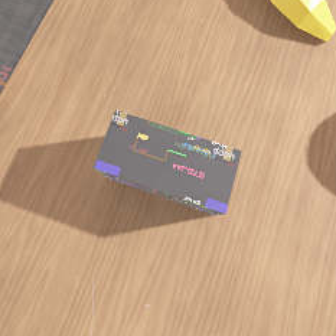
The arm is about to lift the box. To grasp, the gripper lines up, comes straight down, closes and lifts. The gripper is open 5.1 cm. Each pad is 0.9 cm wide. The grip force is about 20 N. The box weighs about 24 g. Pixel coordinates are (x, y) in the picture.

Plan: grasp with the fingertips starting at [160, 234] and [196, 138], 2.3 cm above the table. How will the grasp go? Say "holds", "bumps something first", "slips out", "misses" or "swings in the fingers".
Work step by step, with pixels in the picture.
Way in: clear.
The fingers overlap it by 3.1 cm from their tips.
Width at the pads: 2.7 cm
Once gripped, the pads press on it head-on.
Weight: about 24 g
Center of mass: [168, 166], 0.8 cm horizontally from the middle of where it's gripped
The pads can hold that.
Answer: holds
